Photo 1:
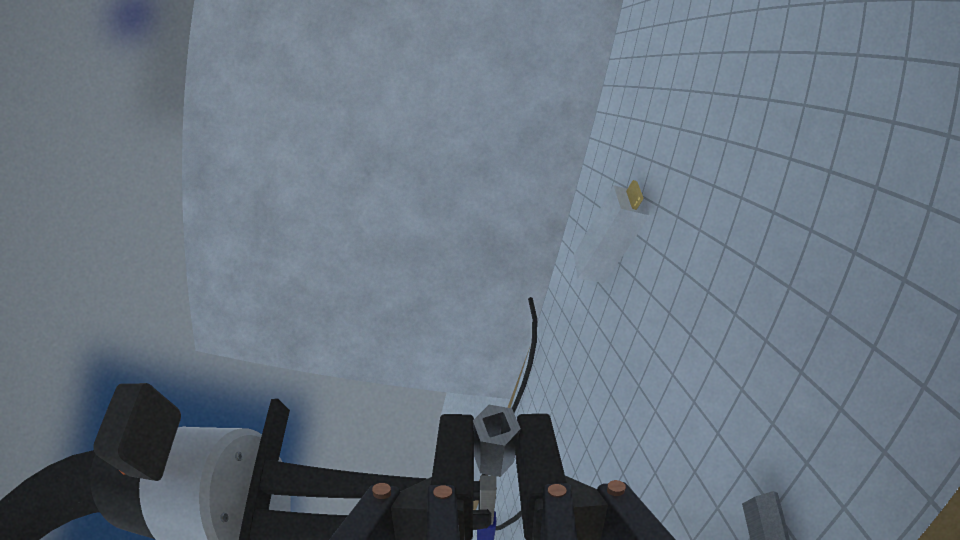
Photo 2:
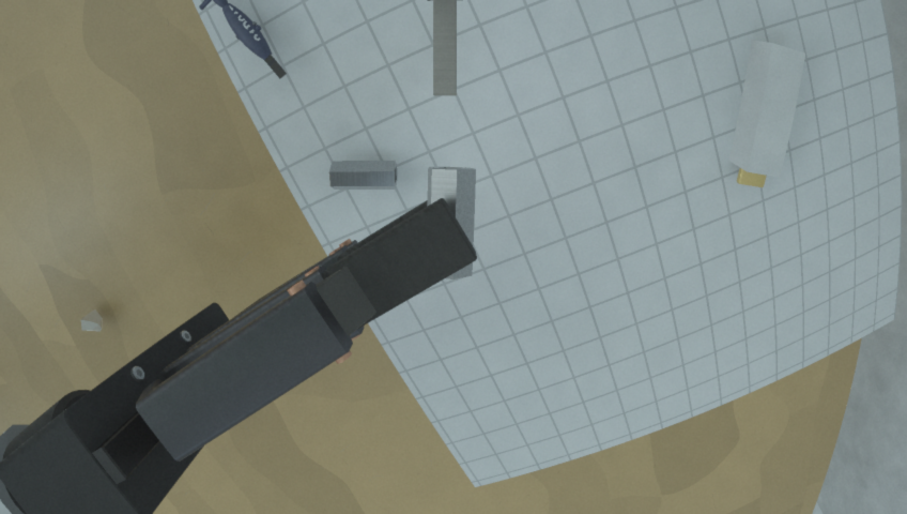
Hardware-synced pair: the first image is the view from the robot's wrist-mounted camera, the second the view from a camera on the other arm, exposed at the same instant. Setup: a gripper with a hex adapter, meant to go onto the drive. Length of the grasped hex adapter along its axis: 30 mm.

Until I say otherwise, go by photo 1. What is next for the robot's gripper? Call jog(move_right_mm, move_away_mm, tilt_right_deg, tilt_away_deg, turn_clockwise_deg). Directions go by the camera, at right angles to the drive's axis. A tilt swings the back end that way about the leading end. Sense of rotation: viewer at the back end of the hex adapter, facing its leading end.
jog(-1.4, -2.0, 0, 2, 19)
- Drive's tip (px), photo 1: [488, 482]
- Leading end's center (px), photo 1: [493, 459]
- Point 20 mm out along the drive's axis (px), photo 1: [489, 464]
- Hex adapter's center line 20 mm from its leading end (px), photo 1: [495, 437]
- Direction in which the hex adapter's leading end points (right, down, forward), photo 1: [0.00, 0.68, 0.73]
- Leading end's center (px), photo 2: [451, 167]
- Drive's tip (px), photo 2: [444, 94]
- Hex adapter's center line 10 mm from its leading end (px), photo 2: [450, 203]
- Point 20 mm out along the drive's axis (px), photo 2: [444, 166]
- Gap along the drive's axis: 20.3 mm
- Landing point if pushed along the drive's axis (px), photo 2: [451, 95]
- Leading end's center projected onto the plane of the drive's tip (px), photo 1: [492, 478]
